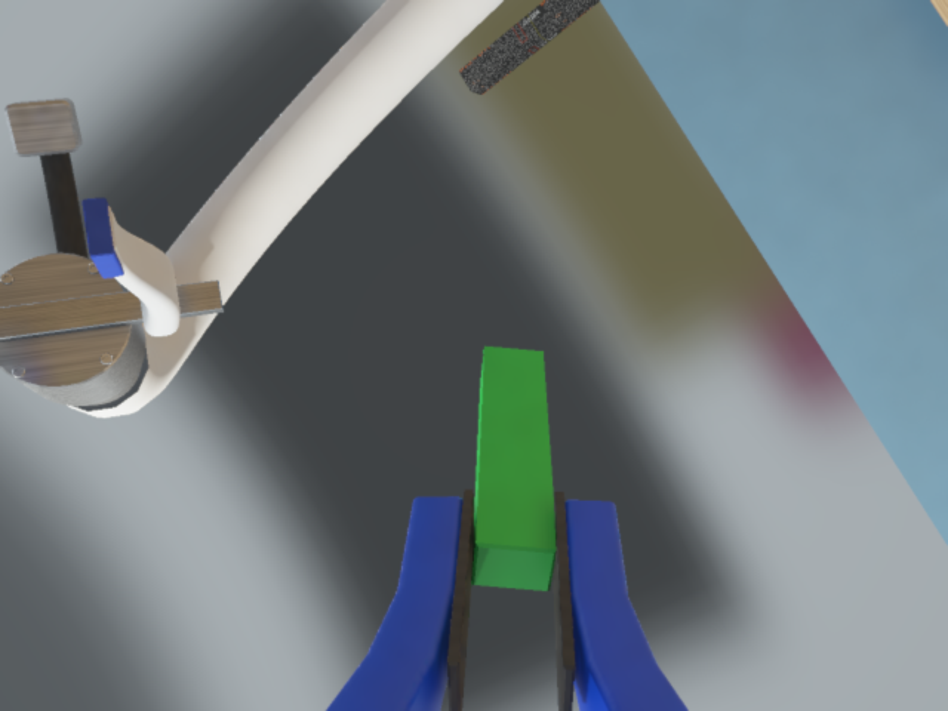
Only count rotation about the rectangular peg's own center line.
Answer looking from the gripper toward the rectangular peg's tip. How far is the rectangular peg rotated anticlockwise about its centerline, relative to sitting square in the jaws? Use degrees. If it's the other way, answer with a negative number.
-5.4

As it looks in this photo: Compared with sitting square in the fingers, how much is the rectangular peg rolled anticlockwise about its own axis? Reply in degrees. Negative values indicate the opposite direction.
-5.4
